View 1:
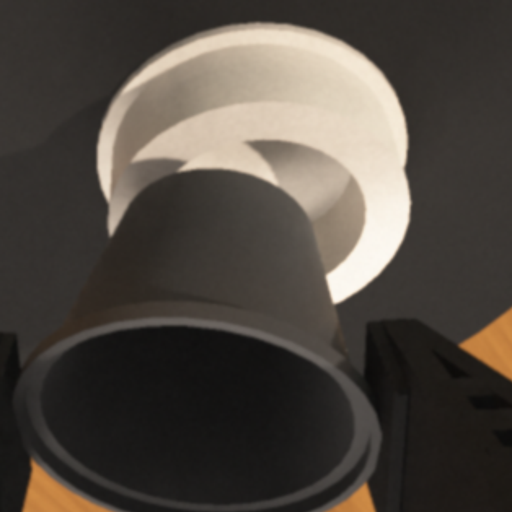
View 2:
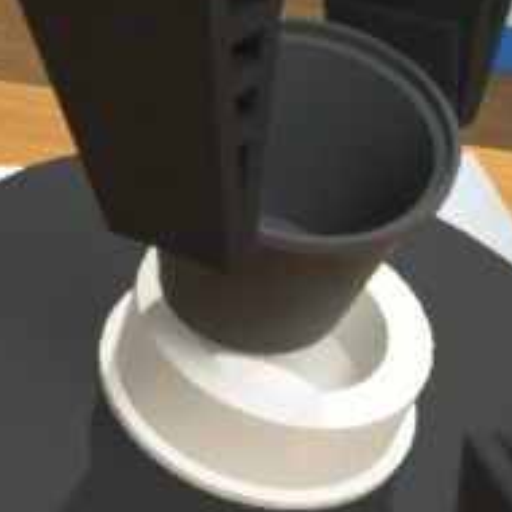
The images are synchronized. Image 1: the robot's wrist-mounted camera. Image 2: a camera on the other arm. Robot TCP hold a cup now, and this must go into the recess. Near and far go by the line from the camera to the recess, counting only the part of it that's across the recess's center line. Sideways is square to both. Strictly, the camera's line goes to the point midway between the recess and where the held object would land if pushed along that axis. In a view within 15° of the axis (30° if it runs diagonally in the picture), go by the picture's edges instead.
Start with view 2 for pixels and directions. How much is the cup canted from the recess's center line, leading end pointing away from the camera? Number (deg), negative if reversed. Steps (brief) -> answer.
Leading end at (251,280)
20 mm back along its center line: (284,174)
If it were straight, that would be at (297,165)
The difference has a component of 11.9 px closer to the camera
At about 5.14 px/mm, that's 11.9 / 5.14 = 2.3 mm
Its tail end leans asin(2.3 / 20) = 7° that way, so its leading end points farther from the camera
=> +7
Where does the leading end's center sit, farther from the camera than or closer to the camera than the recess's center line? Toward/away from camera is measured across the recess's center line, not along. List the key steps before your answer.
View 2: leading end at (251,280), recess at (284,313)
View 1: leading end at (216,243), recess at (258,224)
Let g be the gap along the axis, d the offset away from view 2's camera, and s the offset to the right in view 2
s ≈ -5.4 mm
In view 2 it looks 2.4 mm out along the axis: 0.74 g + 0.67 d + 0.01 s = 2.4
In view 1 it looks -5.3 mm across the axis (right is positive): 0.95 d + 0.32 s = -5.3
Solving: g = 6.7 mm, d = -3.8 mm
=> Closer
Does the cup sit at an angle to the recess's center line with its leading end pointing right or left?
Right
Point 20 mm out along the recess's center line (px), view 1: (271,341)
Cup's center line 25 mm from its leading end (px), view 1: (197,408)
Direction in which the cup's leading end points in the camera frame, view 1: [0.11, -0.70, 0.70]
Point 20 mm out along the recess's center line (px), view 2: (330,203)
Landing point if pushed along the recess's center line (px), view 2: (237,316)
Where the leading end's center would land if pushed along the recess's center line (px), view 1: (214,207)
